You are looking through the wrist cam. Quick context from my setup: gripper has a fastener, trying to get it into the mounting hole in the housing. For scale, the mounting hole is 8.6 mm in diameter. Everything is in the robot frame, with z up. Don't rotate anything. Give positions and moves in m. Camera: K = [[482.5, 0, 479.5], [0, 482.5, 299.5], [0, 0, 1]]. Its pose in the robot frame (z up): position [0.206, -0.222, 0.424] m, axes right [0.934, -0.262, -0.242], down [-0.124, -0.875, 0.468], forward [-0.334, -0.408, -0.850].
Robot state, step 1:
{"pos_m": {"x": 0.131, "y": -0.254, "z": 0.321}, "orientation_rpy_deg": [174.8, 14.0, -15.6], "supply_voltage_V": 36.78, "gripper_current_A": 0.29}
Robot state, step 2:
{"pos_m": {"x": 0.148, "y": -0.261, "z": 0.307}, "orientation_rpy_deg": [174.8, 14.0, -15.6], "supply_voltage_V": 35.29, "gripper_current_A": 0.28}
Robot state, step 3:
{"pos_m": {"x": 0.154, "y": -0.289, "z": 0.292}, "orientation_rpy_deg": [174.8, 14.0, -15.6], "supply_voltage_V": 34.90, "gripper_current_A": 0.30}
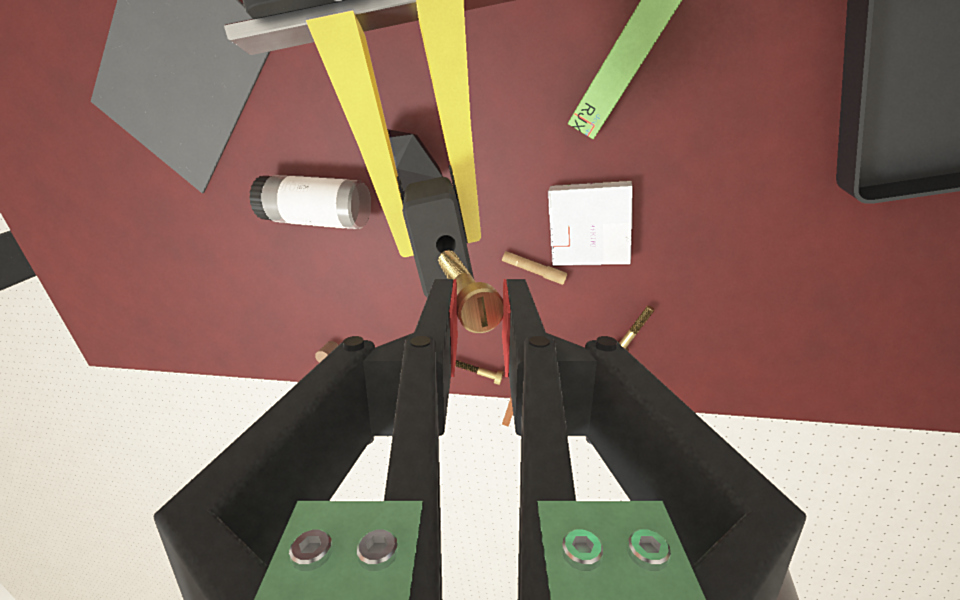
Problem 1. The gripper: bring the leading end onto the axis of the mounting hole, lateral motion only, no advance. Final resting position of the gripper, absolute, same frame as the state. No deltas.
{"x": 0.155, "y": -0.285, "z": 0.292}
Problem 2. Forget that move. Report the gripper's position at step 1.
{"x": 0.131, "y": -0.254, "z": 0.321}
